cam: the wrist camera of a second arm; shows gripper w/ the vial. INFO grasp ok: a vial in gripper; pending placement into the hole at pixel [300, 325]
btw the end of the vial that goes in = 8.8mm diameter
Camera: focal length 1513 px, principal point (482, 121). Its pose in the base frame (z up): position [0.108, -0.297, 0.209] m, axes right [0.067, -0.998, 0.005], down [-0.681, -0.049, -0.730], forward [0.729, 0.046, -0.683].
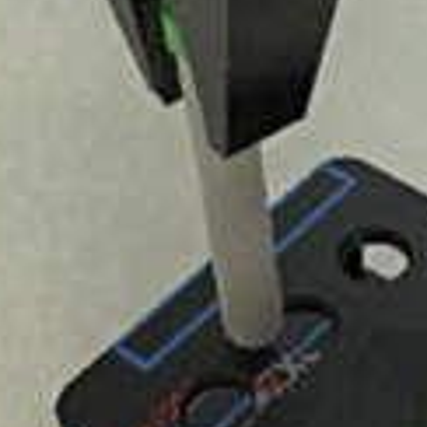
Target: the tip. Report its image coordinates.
(254, 326)
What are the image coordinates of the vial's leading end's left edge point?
(228, 330)
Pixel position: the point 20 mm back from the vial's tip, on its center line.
(240, 235)
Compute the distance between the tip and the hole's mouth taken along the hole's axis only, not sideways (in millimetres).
2.3
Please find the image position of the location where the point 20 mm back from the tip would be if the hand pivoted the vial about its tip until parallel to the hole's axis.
(240, 235)
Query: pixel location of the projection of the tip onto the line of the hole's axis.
(298, 315)
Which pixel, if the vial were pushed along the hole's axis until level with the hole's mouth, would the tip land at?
(256, 336)
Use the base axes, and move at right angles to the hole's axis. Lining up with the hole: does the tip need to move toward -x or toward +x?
+x
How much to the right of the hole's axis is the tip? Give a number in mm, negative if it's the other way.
-6.7
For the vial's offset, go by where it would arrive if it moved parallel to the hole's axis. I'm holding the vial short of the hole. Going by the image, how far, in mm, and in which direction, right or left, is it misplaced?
6.7 mm, left
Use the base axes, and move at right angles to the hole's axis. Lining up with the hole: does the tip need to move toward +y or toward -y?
-y
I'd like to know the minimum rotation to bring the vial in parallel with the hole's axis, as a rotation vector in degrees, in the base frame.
[0, 0, 0]
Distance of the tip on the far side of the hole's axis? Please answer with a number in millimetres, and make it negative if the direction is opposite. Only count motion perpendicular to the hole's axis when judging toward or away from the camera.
-0.9
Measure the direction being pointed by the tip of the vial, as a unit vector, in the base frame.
[0.00, 0.00, -1.00]
